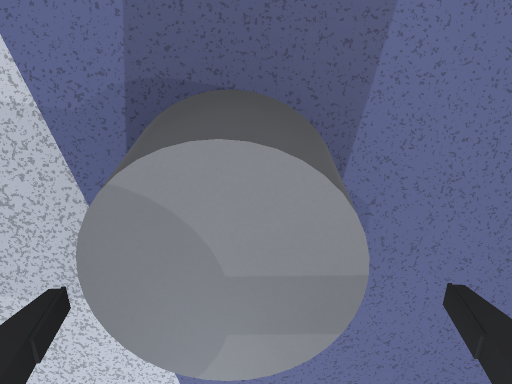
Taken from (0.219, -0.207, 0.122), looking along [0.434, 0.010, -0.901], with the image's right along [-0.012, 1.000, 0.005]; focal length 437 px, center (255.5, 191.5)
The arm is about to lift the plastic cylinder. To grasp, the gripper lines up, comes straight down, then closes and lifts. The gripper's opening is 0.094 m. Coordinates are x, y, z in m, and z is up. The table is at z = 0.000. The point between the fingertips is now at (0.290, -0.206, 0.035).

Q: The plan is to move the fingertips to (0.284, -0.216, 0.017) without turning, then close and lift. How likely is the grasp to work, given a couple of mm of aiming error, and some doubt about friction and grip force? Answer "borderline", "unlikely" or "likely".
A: likely

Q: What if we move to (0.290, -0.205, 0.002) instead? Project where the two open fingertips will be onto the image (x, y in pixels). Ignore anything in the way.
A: (111, 229) and (407, 227)

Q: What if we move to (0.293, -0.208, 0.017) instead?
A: (87, 265) and (411, 262)
